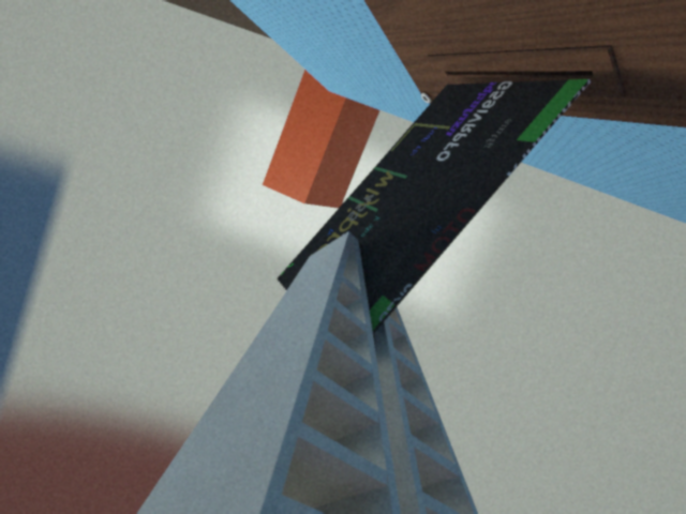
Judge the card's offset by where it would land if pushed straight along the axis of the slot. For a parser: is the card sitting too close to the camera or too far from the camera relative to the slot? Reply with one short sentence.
It is too close to the camera.
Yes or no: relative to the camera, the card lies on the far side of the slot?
No
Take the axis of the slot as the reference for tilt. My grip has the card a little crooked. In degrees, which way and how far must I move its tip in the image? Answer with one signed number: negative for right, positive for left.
-2°
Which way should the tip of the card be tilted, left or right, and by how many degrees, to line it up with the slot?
Right, 2 degrees
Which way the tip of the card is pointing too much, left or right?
It points too much to the left.
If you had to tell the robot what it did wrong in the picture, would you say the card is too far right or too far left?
I'd say it's too far right.
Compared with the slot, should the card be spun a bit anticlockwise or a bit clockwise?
clockwise
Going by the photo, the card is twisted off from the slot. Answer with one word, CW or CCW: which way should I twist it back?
CW
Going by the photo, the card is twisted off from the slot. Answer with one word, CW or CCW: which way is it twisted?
CCW
